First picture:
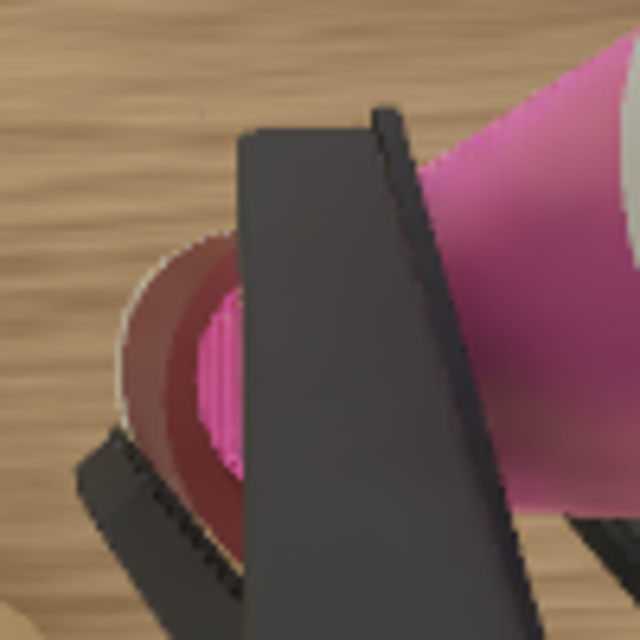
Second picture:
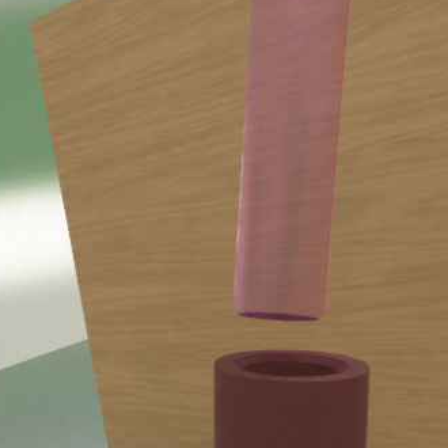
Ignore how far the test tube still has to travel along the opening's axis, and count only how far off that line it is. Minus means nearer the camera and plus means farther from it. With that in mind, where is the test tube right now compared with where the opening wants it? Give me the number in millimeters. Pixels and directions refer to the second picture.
+2 mm

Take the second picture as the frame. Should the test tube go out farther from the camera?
No

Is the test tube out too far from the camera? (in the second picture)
Yes

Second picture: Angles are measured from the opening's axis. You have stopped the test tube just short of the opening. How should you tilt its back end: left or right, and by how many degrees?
Left, 3°

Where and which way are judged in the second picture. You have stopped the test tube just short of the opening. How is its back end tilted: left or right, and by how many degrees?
Right, 3°

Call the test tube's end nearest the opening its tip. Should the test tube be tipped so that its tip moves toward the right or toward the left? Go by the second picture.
Its tip should move toward the right.

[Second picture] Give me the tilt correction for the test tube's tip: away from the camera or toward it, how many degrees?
Away from the camera, 3°

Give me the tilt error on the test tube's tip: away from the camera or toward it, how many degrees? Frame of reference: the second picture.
Toward the camera, 3°

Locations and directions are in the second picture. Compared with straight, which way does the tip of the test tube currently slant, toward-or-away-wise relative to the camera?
Toward the camera

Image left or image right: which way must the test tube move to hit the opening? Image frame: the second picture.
Image right
